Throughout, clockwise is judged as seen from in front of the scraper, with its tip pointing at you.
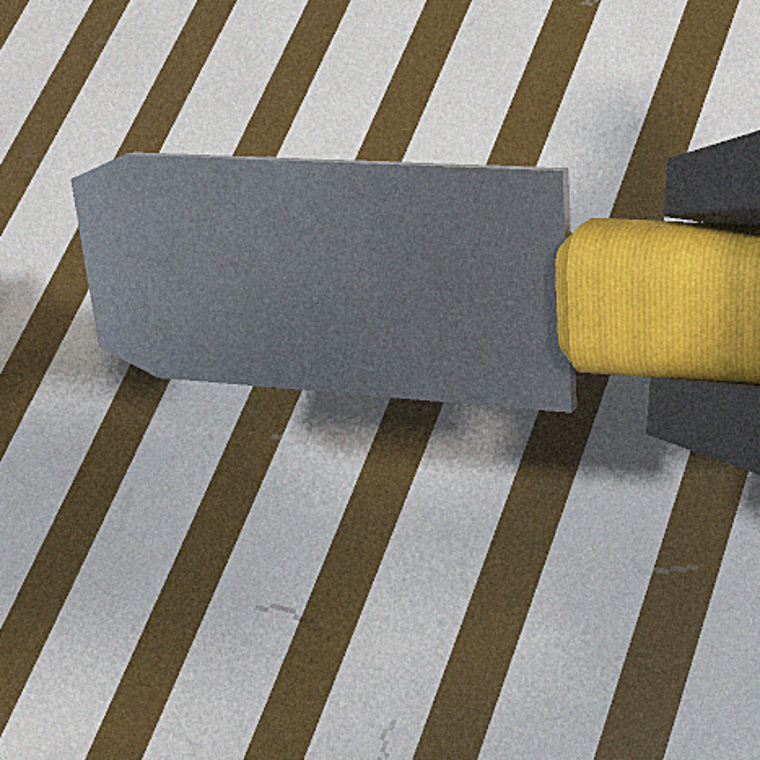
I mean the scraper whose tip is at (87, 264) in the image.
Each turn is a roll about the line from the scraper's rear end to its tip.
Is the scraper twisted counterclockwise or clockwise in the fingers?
clockwise
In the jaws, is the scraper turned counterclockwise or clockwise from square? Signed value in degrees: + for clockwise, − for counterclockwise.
17
